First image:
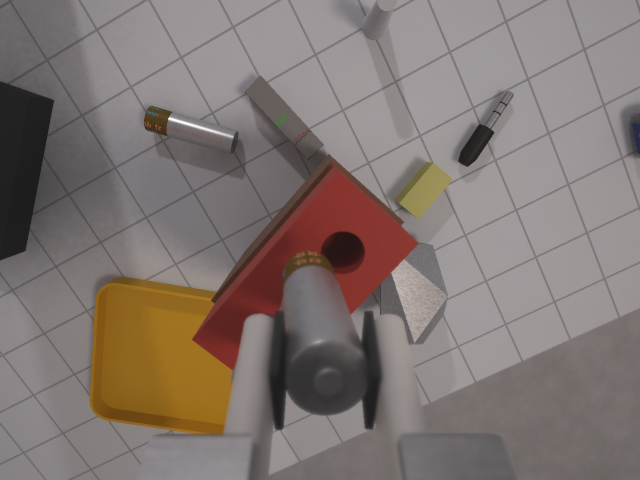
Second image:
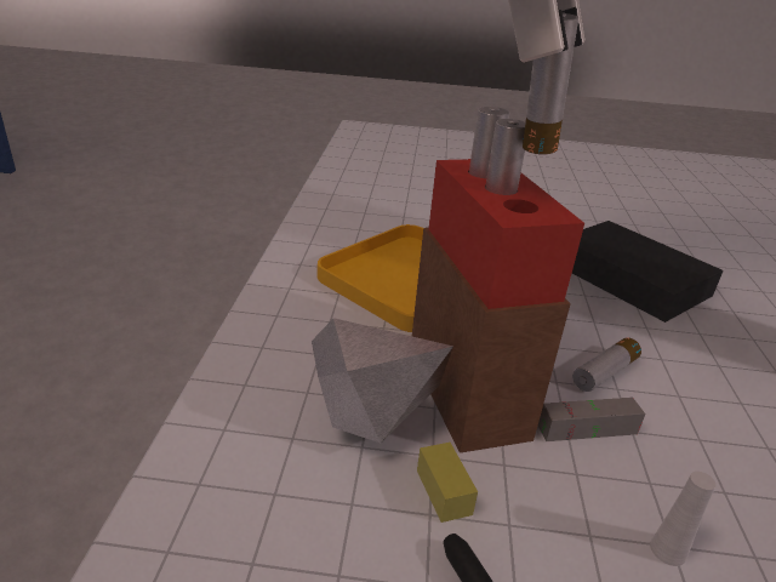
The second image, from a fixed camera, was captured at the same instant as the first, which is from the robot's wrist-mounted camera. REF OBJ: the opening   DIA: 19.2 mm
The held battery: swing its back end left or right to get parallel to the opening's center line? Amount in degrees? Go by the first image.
left, 5°
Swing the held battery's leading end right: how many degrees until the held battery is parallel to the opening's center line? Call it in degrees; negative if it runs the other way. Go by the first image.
5
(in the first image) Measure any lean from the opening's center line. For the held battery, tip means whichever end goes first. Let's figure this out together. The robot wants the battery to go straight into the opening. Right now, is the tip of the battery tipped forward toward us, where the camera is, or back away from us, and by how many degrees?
Forward toward us, 2 degrees.
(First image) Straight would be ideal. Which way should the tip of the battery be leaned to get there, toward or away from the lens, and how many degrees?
Away from the lens, 2°
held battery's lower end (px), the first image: (308, 274)
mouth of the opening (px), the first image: (342, 253)
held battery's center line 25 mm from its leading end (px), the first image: (313, 302)
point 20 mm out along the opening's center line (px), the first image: (345, 266)
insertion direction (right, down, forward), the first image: [0.00, -0.23, 0.97]
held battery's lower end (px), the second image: (539, 148)
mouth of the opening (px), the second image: (520, 206)
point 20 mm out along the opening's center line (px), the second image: (527, 170)
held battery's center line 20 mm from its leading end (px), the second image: (545, 111)
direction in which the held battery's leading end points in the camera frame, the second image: [0.02, 0.82, 0.57]
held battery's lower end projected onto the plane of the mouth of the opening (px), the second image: (529, 198)
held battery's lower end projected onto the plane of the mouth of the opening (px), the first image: (309, 254)
